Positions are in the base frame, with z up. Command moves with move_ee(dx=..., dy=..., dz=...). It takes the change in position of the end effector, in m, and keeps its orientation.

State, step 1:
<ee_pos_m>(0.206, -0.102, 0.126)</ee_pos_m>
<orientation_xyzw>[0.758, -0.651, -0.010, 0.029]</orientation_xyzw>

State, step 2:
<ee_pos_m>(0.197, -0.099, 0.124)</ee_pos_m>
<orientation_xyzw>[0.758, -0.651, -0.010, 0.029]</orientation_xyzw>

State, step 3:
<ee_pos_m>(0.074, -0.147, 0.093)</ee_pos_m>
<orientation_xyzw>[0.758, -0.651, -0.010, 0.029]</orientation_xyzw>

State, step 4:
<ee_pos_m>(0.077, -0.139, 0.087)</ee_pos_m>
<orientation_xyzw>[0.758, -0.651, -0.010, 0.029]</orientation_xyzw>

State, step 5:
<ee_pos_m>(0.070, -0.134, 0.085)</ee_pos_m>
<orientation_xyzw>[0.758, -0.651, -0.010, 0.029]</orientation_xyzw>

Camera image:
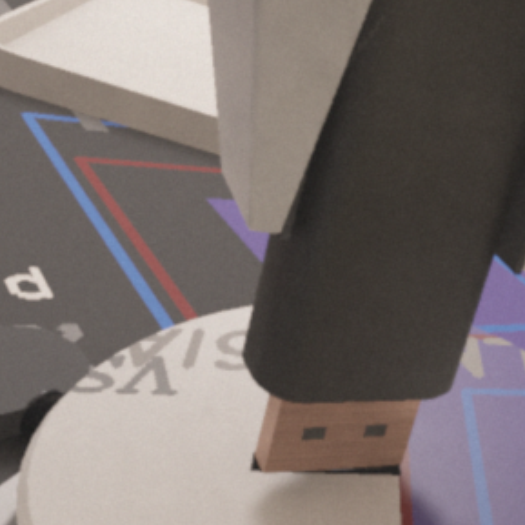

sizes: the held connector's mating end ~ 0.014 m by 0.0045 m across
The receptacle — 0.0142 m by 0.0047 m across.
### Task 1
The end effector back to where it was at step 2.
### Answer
move_ee(dx=0.127, dy=0.035, dz=0.039)

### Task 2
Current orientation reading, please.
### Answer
[0.758, -0.651, -0.010, 0.029]
